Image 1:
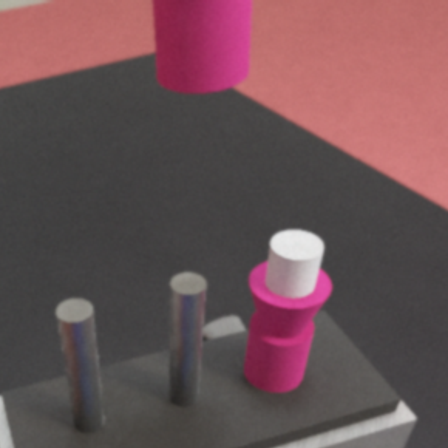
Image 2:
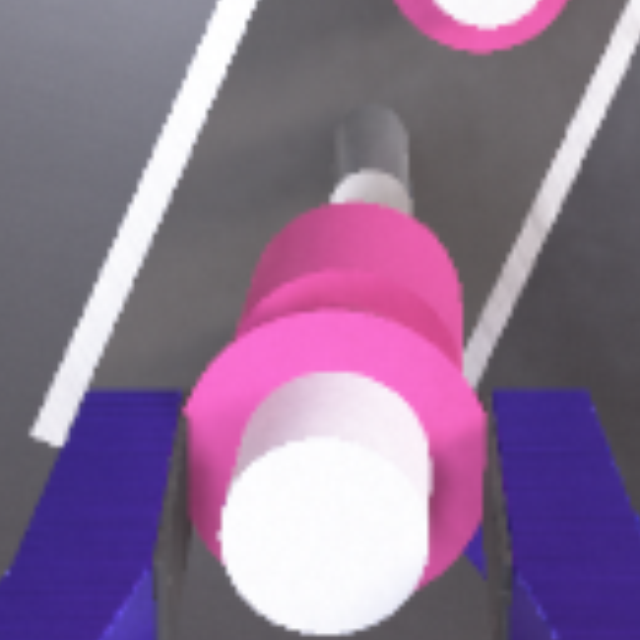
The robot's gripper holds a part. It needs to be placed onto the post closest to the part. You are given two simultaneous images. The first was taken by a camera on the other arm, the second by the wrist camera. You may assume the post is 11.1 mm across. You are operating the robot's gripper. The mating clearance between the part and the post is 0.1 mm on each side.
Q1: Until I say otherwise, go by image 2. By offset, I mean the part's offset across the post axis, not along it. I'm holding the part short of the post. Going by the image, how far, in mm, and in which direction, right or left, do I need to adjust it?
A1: 1.6 mm, right
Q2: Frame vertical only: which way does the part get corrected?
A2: Toward the bottom
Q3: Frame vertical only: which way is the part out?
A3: Toward the top
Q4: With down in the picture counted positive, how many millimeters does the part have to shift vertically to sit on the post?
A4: 3.7 mm
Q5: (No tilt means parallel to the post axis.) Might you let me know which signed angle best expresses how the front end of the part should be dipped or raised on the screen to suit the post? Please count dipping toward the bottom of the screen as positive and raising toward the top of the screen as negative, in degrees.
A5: +3°
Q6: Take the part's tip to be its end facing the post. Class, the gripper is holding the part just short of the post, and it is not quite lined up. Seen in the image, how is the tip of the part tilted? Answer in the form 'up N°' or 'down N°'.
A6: up 3°
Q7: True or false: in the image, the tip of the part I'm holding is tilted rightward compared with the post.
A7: True
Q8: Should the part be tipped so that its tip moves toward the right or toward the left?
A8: Its tip should move toward the left.
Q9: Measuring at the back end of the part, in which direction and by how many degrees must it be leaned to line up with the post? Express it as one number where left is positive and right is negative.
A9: -2°
